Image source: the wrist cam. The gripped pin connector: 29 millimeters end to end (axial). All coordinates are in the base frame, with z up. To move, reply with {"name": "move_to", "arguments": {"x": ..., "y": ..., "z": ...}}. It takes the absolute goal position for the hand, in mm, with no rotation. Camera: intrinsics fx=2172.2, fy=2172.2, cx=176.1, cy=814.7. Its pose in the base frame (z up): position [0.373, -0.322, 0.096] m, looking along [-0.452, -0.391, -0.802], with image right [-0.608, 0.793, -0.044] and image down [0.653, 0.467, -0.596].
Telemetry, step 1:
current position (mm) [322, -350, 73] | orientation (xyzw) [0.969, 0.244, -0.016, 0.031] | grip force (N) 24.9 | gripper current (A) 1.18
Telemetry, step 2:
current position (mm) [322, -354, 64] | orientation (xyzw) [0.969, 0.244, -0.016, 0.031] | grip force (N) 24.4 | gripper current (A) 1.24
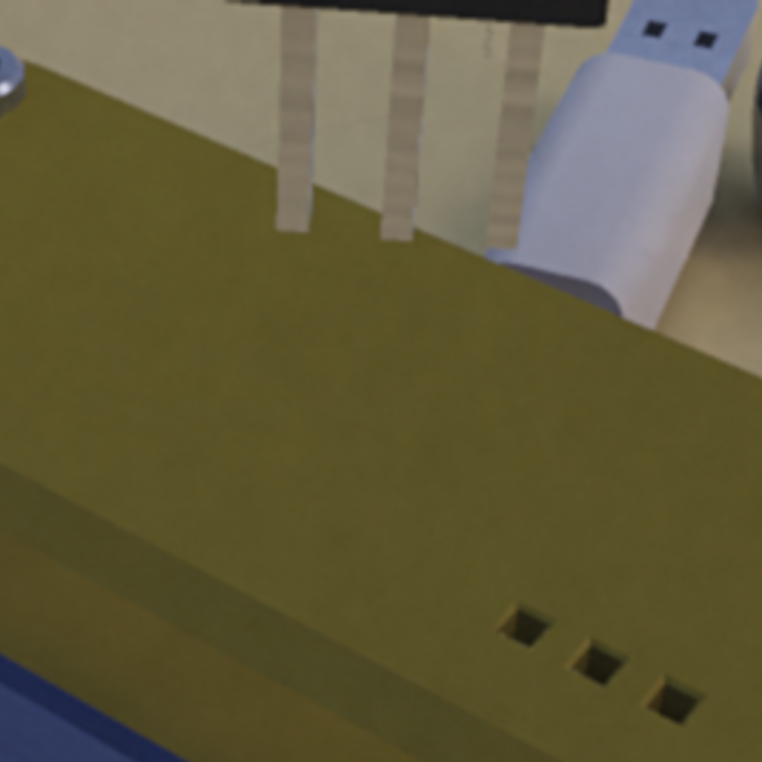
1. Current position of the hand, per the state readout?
[322, -354, 64]

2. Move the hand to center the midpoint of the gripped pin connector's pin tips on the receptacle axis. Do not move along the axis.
{"name": "move_to", "arguments": {"x": 318, "y": -346, "z": 64}}

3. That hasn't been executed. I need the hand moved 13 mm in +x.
{"name": "move_to", "arguments": {"x": 335, "y": -354, "z": 64}}

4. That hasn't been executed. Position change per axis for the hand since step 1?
[0, -4, -9]
